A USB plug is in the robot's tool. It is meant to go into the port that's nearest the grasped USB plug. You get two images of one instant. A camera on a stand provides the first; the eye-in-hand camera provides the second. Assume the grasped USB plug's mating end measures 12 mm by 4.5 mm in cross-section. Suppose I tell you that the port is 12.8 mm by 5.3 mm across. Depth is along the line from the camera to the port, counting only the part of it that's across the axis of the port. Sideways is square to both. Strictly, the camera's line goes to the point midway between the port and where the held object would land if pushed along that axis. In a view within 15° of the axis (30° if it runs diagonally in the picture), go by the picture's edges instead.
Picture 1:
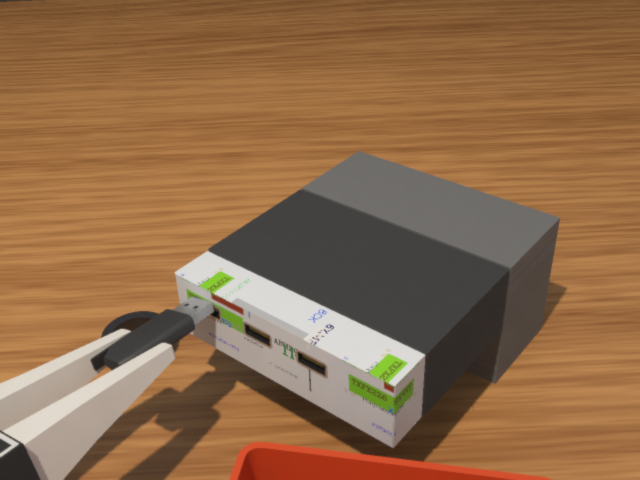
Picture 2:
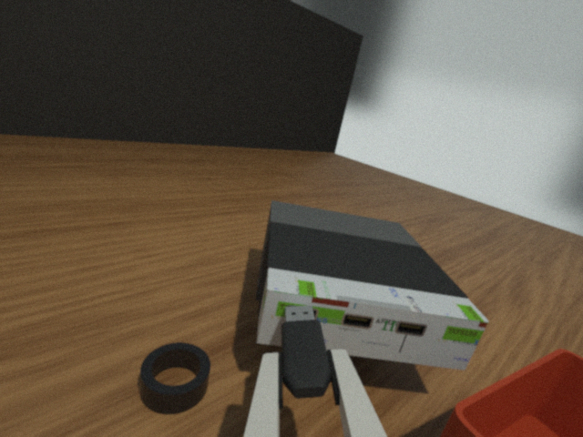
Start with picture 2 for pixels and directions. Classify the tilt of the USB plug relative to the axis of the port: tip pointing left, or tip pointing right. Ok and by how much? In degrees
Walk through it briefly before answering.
Tip at (298, 310)
30 mm back along its center line: (304, 358)
If it were straight, that would be at (303, 360)
The difference has a component of 1.5 px right
At about 2.74 px/mm, that's 1.5 / 2.74 = 0.5 mm
Its rear end leans asin(0.5 / 30) = 1° that way, so its tip points left
Answer: 1° left

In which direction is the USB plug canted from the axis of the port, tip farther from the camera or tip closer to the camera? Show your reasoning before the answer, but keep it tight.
If it were straight, the USB plug would be seen about 36° from end-on
It's seen about 35° from end-on
Its rear end leans 36 - 35 = 1° closer to the camera, so its tip points farther from the camera
Answer: farther

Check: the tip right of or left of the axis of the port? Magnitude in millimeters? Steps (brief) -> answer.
Tip at (298, 310), port at (301, 313)
Gap along the axis ≈ 0.6 mm
Pushed straight in, it lands at (298, 309)
Its miss has a component of 2.7 px left
Scale that way ≈ 2.21 px/mm
Offset = 2.7 / 2.21 = 1.2 mm
Answer: 1.2 mm left

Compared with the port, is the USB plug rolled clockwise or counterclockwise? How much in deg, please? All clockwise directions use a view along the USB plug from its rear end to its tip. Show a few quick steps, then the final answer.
Across its tip, its midline runs from (285, 310) to (312, 309)
Matched to the port, that would run from (285, 308) to (311, 311)
So it's rolled about 13° counterclockwise
Answer: 13° counterclockwise

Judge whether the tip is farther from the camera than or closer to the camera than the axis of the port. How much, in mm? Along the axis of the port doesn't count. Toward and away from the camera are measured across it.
2.4 mm closer

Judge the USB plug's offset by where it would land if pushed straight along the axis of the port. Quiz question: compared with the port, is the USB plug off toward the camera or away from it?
Toward it
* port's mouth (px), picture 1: (208, 308)
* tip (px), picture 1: (203, 303)
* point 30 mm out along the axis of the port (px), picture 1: (150, 349)
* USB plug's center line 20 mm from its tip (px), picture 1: (165, 329)
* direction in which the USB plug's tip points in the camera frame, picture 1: [0.61, -0.43, 0.66]
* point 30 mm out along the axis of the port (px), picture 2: (307, 363)
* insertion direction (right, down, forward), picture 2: [-0.04, -0.35, 0.93]
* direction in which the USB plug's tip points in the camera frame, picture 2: [-0.05, -0.32, 0.94]
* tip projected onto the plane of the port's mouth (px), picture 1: (204, 303)

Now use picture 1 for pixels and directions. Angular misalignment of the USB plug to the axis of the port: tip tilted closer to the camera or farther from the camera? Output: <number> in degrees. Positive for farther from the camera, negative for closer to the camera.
2

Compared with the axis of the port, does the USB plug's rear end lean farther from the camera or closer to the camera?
closer
